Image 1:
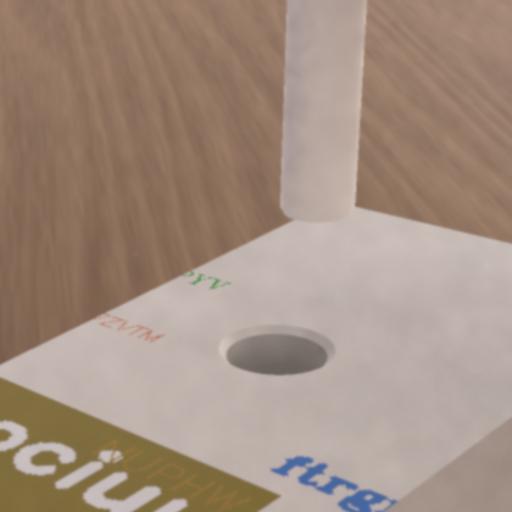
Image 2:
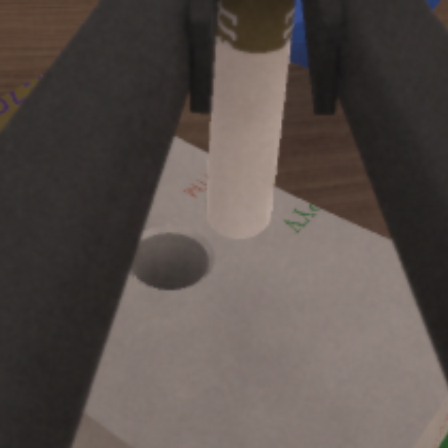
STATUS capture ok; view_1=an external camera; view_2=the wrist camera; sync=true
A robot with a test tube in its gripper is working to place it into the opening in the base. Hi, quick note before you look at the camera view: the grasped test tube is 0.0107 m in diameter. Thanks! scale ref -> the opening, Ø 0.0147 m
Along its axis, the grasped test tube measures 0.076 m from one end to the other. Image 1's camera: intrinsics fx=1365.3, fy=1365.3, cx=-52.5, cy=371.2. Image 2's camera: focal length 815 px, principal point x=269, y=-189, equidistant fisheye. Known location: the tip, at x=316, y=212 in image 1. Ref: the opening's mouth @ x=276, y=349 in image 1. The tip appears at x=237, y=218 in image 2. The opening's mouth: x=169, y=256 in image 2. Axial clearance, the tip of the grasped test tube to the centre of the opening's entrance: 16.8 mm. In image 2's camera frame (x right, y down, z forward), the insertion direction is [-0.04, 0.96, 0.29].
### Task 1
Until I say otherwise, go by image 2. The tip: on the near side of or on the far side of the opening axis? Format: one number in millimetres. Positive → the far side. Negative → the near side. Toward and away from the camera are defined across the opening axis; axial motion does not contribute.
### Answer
-6.0
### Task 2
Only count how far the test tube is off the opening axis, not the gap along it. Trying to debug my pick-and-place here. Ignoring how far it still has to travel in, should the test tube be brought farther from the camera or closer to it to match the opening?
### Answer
Farther
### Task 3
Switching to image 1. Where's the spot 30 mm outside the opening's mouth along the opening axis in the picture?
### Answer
x=282, y=153
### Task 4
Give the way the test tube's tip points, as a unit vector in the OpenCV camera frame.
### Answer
[0.07, 0.91, 0.42]
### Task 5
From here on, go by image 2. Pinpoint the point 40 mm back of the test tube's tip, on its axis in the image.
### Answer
x=254, y=19
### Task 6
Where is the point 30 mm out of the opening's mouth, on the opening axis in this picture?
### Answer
x=163, y=136
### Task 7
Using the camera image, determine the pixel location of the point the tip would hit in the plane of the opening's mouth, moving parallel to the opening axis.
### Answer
x=236, y=281
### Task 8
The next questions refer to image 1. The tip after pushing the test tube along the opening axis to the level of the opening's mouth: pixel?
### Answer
x=312, y=314
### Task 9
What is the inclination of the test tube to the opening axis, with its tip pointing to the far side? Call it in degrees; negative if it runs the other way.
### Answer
-2
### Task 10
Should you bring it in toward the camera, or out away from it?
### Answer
In toward the camera
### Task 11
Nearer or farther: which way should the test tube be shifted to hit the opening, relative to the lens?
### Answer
Nearer
